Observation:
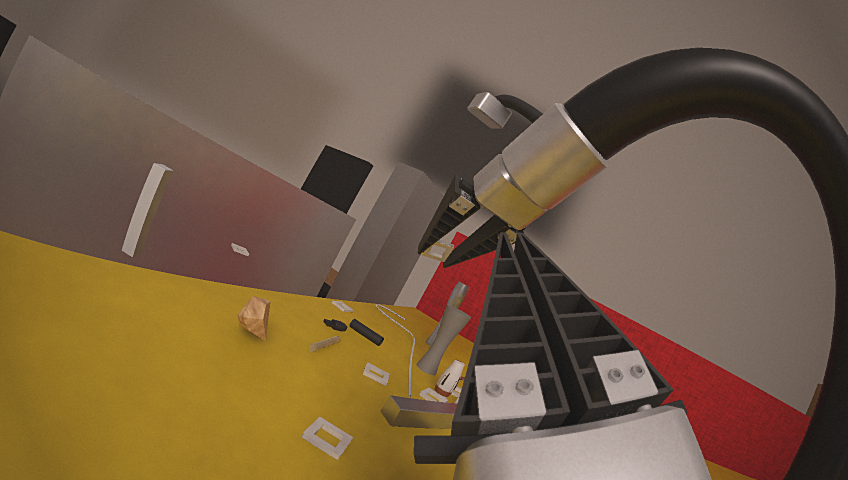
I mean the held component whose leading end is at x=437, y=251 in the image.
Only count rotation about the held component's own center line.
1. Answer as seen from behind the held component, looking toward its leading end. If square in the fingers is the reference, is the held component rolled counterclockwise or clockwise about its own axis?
Clockwise

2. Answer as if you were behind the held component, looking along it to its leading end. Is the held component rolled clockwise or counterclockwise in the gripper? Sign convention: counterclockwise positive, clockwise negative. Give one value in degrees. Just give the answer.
-15

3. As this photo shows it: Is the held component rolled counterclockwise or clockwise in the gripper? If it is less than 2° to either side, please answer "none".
Counterclockwise

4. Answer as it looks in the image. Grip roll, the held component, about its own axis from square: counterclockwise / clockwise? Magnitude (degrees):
Counterclockwise, 15°
